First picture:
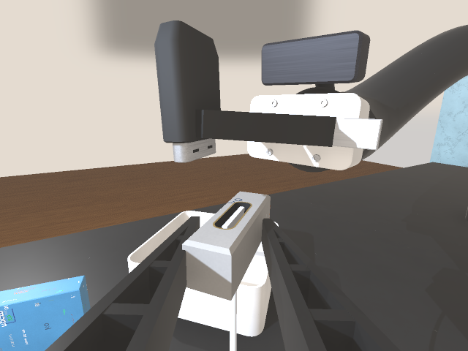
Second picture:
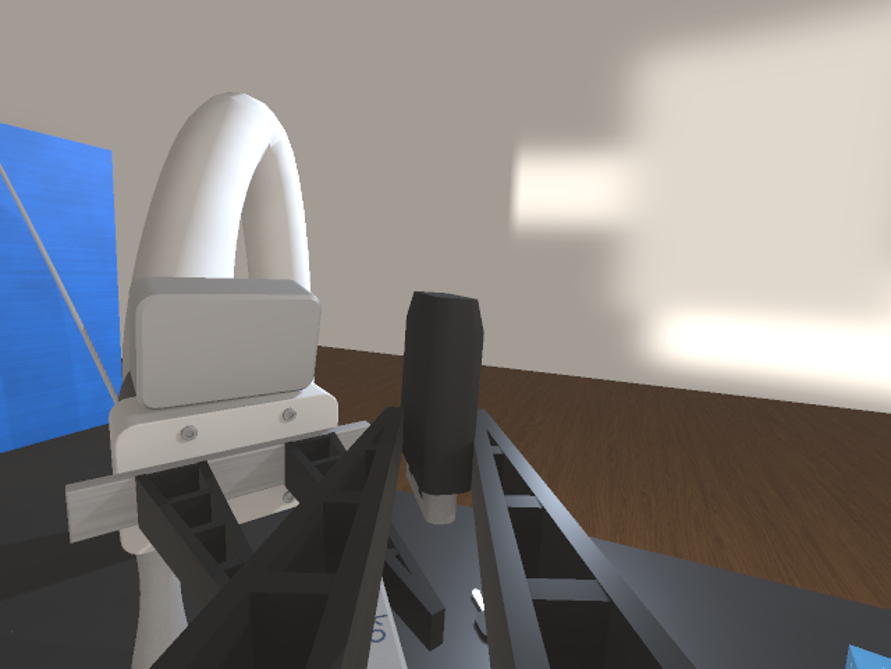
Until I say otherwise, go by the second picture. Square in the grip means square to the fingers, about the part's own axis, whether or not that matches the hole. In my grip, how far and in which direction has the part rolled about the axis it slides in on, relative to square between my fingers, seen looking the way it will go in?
15° counterclockwise

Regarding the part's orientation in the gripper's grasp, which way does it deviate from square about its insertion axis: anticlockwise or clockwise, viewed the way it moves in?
Anticlockwise

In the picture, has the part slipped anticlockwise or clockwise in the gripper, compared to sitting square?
anticlockwise

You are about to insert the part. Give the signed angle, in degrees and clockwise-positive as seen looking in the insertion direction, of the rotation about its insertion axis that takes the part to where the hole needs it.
-3°

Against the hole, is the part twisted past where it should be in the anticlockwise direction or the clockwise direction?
clockwise

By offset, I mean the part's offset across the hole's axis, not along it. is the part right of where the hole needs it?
yes

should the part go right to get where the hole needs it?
no

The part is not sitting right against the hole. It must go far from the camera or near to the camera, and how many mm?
Near to the camera, by 1.3 mm.

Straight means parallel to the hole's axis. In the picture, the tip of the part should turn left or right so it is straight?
right
